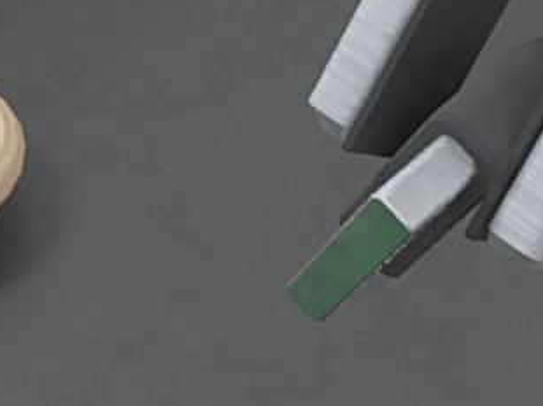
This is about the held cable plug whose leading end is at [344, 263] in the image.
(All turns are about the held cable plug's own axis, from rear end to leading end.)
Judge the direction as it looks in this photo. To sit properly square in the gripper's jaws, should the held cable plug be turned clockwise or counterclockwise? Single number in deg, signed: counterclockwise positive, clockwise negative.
27

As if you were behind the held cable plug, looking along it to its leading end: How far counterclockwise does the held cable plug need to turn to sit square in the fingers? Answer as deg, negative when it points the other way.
-27

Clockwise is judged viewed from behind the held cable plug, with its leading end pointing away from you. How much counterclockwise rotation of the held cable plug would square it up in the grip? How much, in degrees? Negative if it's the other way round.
-27
